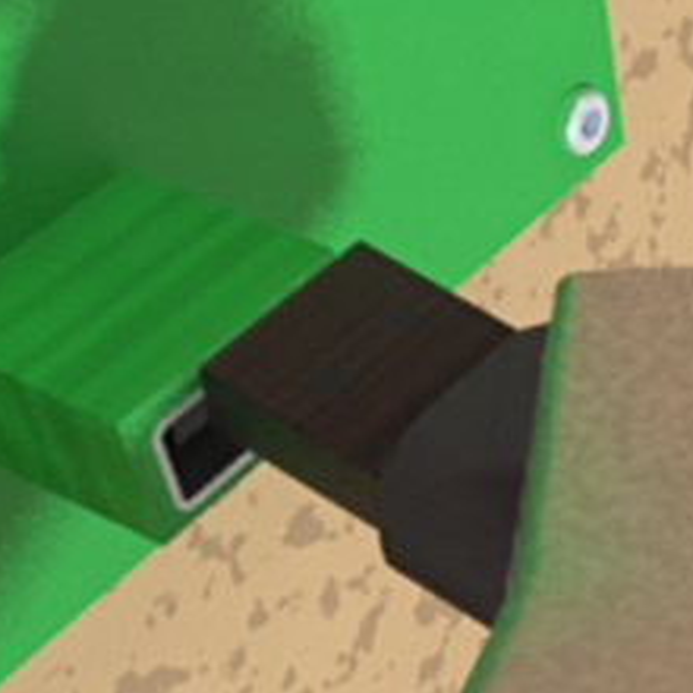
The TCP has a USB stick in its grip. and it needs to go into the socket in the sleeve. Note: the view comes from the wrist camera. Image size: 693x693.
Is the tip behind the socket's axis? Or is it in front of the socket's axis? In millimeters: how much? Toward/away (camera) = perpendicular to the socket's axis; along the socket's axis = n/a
1.9 mm in front
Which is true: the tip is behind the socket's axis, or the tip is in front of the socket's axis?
in front
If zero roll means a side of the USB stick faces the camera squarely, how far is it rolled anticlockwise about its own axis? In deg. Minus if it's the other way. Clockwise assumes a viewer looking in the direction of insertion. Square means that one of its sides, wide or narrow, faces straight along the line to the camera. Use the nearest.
-34.4
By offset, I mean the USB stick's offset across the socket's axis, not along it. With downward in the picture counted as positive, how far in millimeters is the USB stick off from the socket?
-3.8 mm
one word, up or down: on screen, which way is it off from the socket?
up
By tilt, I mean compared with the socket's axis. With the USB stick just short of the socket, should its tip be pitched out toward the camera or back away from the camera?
Back away from the camera
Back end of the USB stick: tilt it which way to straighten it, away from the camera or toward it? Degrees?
Toward the camera, 7.7°
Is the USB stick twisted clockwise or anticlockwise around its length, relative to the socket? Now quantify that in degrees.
0.0°
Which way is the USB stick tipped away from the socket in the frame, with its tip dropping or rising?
rising
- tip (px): (283, 330)
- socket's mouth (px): (255, 398)
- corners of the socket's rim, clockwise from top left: (157, 433), (324, 295), (344, 367), (184, 505)
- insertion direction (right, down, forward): [-0.84, -0.37, 0.40]
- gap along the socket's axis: 1.5 mm
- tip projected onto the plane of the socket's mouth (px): (261, 321)
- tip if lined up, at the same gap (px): (277, 408)
